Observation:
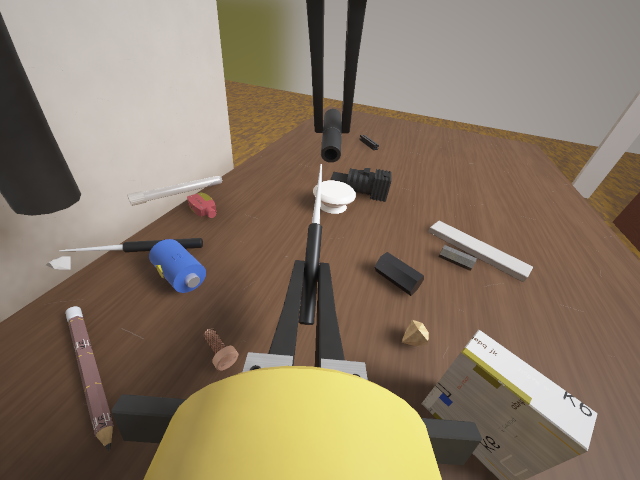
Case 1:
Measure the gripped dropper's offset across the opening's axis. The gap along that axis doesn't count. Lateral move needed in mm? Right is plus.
6.7 mm

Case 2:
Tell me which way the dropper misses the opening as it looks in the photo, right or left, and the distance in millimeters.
Left, 6.7 millimeters

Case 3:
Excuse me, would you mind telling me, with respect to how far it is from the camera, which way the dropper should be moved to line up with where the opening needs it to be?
Nearer the camera

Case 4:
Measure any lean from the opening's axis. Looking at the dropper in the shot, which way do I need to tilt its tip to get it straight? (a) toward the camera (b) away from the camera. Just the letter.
b

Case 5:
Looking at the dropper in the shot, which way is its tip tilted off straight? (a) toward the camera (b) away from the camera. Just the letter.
a

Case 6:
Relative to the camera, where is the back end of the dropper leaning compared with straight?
Away from the camera
